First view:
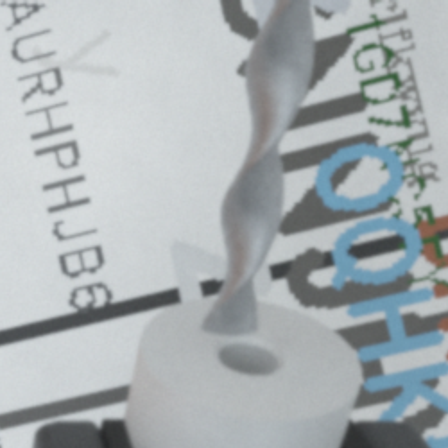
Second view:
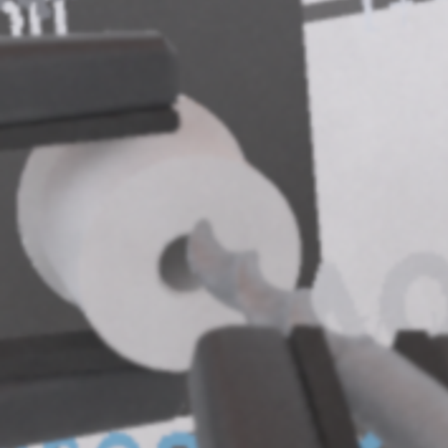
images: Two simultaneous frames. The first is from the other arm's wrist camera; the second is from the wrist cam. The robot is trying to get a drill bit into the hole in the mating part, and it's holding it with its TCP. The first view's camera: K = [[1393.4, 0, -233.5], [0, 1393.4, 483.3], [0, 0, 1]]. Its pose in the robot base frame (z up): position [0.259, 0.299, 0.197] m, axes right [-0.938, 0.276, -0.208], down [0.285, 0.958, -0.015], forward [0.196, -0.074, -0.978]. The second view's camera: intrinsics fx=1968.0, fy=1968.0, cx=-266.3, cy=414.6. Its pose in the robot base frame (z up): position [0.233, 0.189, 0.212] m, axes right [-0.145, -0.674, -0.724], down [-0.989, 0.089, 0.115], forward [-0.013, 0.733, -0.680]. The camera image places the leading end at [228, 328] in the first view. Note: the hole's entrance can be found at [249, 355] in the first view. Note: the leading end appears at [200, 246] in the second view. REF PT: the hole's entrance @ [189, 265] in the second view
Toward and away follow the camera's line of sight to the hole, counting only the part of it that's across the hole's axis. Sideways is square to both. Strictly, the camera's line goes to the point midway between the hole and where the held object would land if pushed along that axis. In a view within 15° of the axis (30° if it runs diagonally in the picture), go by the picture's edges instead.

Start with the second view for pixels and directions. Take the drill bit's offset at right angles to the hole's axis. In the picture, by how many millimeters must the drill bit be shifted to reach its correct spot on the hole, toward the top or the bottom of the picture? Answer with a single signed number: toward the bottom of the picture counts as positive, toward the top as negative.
+2.5 mm
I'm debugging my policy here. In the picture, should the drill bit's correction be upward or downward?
Downward
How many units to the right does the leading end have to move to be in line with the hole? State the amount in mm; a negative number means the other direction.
-0.1
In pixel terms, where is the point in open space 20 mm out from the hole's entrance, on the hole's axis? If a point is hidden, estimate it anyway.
[254, 335]
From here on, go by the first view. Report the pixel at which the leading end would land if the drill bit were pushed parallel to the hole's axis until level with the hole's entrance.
[222, 353]
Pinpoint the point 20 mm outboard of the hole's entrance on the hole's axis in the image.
[302, 161]
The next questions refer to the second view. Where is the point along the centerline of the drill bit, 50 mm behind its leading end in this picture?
[421, 422]
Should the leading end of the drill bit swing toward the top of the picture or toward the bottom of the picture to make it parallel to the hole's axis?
Up
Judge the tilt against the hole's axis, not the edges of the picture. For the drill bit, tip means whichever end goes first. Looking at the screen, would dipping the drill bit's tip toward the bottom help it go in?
No
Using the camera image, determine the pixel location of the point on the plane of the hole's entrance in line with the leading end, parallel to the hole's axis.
[192, 238]
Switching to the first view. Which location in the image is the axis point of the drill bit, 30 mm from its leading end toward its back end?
[289, 9]
